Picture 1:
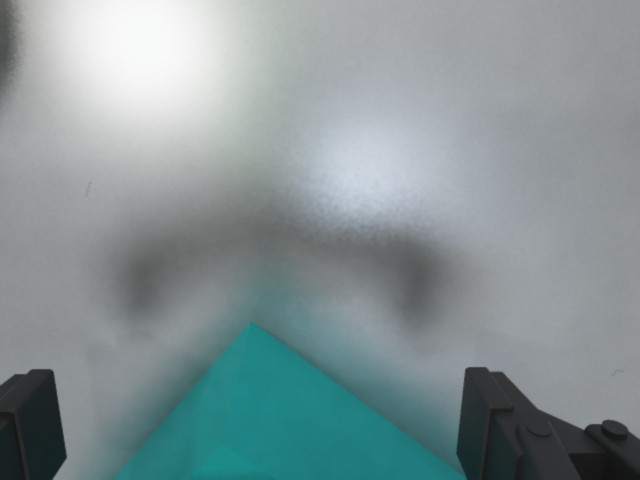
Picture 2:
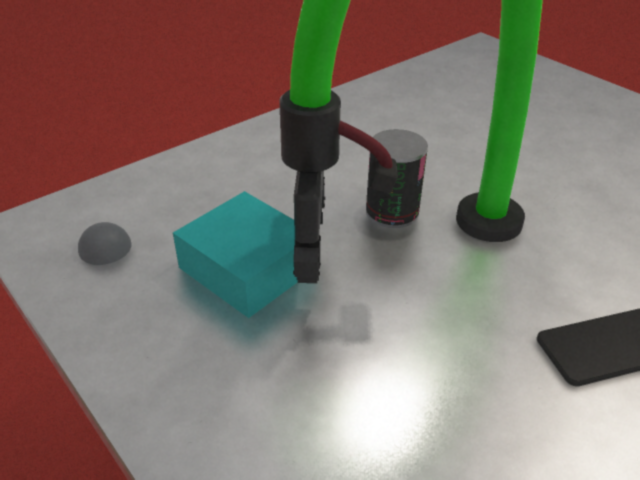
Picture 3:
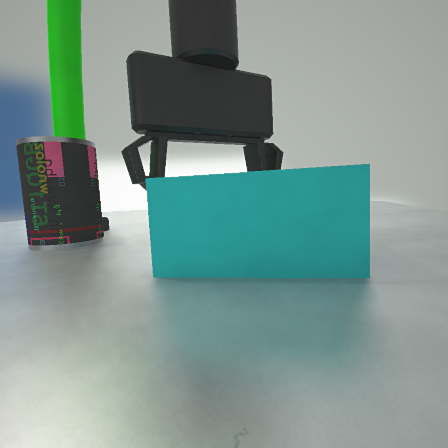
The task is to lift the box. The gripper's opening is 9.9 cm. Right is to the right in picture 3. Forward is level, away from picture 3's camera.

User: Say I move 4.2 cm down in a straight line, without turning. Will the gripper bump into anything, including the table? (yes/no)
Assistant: yes
